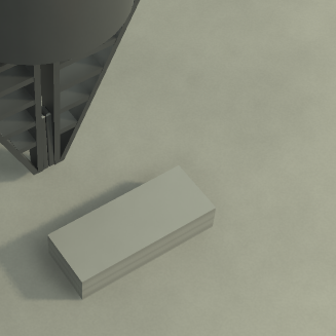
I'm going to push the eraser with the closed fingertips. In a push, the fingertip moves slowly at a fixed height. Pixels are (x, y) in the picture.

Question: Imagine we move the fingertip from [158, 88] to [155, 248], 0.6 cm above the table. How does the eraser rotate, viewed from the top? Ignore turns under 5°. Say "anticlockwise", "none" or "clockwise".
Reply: clockwise
